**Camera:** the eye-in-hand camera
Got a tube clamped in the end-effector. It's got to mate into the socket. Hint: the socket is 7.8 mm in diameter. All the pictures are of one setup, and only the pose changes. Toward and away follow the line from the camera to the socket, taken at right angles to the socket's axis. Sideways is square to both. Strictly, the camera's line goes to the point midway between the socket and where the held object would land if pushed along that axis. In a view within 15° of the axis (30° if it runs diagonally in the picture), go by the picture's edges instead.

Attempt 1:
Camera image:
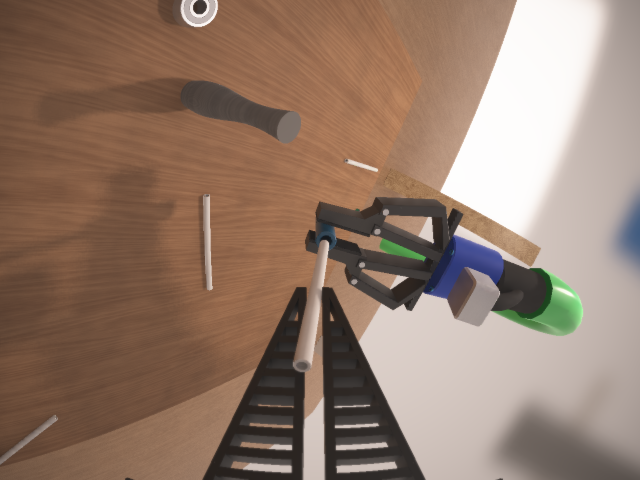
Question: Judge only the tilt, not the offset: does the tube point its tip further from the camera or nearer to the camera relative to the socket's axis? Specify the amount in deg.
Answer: 3° further
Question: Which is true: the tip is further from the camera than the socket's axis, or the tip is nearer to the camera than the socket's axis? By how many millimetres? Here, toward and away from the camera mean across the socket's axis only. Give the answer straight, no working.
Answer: 1.4 mm further
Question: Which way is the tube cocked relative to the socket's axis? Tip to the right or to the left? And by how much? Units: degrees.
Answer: 5° right
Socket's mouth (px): (326, 241)
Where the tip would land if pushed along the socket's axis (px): (324, 243)
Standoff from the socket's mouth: 1.4 mm

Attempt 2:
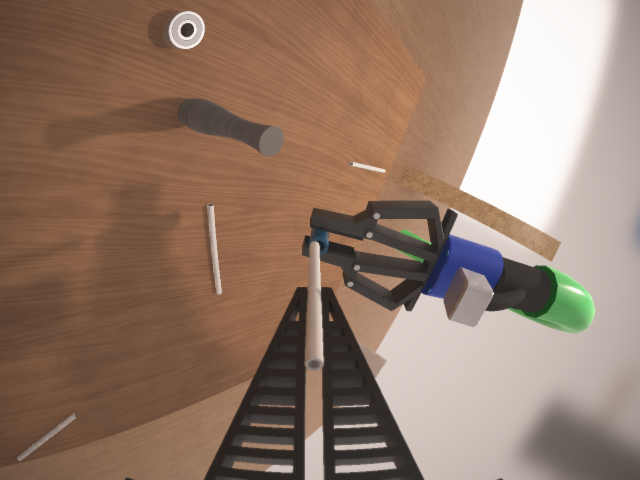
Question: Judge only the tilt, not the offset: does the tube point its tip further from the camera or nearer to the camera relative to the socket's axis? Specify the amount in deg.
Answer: 4° further
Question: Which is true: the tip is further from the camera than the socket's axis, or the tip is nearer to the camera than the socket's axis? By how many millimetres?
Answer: 3.7 mm nearer
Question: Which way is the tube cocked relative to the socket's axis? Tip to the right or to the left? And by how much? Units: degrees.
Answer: 3° left
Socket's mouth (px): (318, 246)
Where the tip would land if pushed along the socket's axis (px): (315, 240)
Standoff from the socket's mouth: 7.9 mm

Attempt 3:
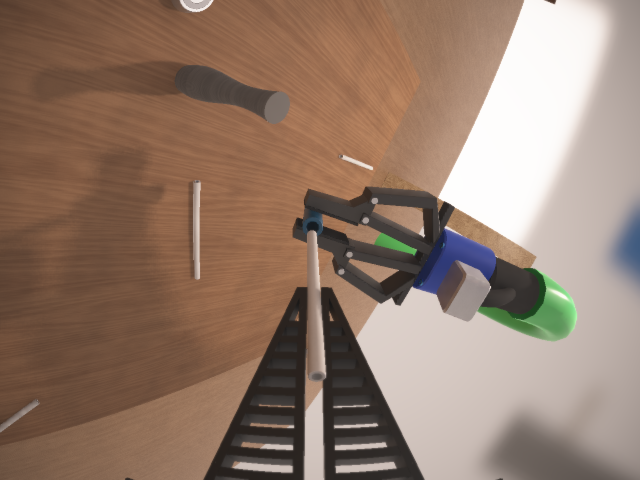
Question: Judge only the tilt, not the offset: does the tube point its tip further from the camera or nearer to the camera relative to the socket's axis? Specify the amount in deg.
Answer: 4° nearer
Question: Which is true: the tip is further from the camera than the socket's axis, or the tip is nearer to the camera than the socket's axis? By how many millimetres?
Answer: 4.4 mm further
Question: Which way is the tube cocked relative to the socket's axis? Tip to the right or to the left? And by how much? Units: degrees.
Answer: 2° left
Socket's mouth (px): (312, 227)
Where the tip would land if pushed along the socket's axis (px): (311, 233)
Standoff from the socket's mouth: 1.6 mm

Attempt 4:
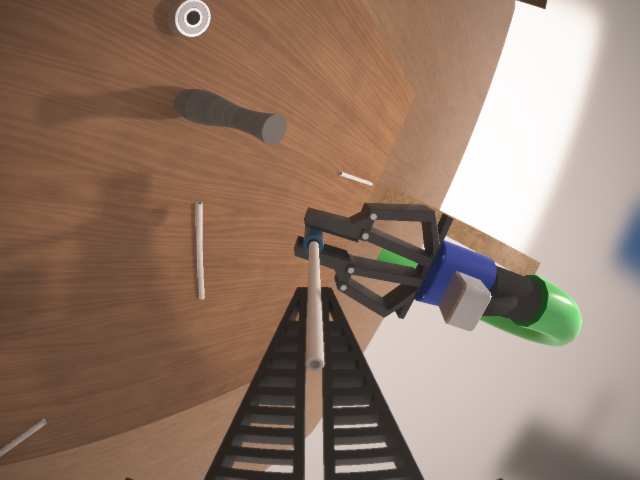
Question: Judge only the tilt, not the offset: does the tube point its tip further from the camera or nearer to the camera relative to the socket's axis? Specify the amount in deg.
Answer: 0°
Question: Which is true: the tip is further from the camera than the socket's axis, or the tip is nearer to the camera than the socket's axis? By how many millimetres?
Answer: 0.0 mm
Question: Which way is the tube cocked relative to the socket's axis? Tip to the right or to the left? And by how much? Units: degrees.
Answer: 0°
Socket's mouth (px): (313, 245)
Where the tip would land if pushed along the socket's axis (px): (313, 245)
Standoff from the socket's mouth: 0.8 mm

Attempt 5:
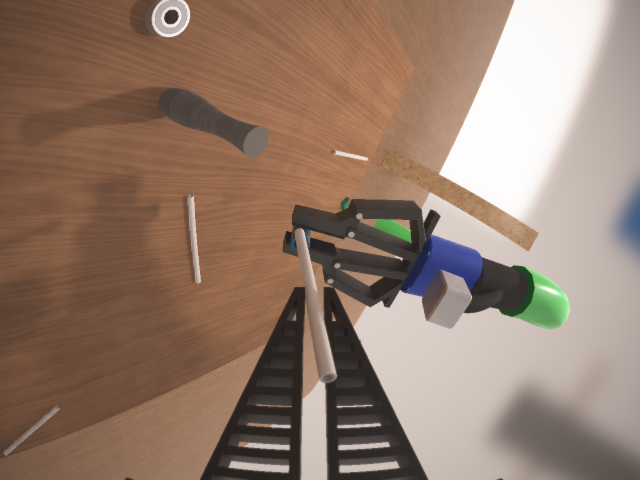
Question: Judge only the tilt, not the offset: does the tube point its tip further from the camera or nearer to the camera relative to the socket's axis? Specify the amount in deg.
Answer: 0°
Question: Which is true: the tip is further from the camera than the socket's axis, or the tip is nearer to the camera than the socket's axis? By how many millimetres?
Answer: 12.7 mm nearer
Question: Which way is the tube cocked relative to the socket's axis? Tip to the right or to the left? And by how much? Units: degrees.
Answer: 7° left
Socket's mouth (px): (299, 245)
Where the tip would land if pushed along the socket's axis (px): (299, 228)
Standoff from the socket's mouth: 6.7 mm

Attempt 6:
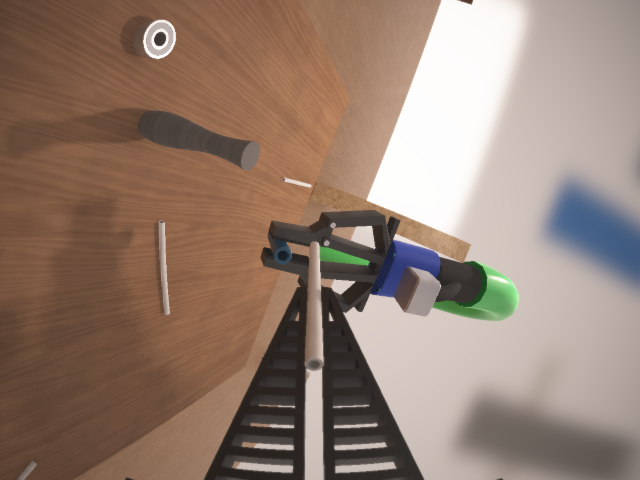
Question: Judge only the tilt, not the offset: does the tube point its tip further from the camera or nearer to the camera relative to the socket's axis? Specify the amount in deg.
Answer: 7° further
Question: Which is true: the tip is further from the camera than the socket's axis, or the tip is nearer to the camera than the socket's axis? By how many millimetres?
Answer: 5.4 mm nearer
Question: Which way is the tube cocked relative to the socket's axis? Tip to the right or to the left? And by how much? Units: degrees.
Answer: 13° right
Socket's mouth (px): (283, 255)
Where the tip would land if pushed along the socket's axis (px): (307, 235)
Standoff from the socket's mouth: 21.1 mm

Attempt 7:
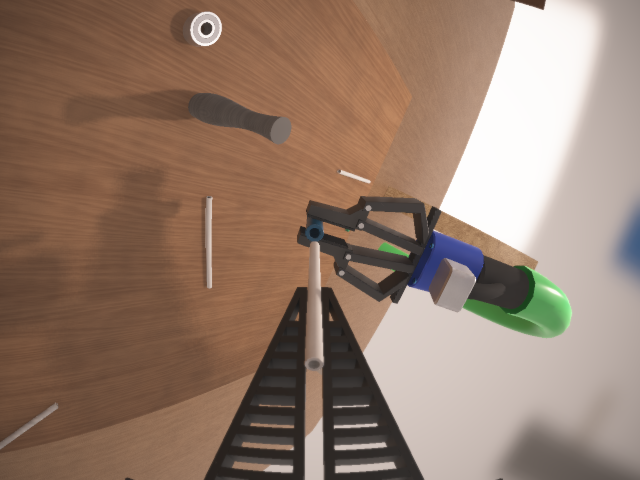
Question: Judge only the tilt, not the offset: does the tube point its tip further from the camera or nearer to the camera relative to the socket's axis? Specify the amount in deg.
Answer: 0°
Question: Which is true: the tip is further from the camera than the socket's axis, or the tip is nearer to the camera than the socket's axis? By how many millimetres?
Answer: 0.0 mm
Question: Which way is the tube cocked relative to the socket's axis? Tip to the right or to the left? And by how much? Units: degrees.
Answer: 0°
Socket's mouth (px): (314, 233)
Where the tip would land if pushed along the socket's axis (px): (314, 233)
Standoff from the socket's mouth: 26.3 mm

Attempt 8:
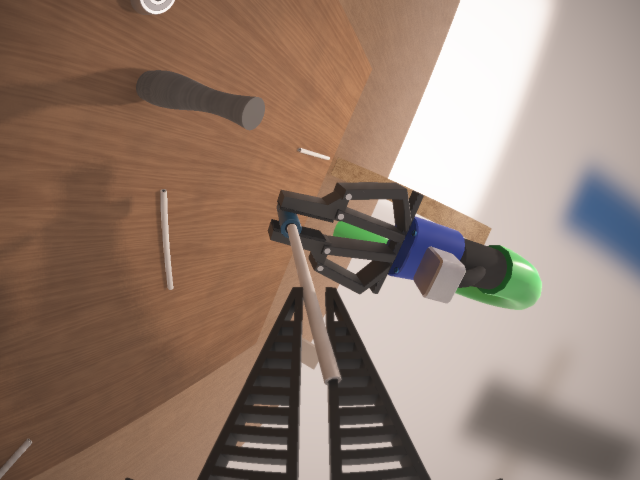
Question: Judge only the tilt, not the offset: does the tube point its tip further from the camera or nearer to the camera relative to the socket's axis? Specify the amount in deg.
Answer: 7° nearer
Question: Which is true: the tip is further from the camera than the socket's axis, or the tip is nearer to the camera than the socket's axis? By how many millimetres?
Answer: 1.8 mm nearer
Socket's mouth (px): (291, 229)
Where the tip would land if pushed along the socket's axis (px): (291, 226)
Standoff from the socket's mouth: 3.2 mm
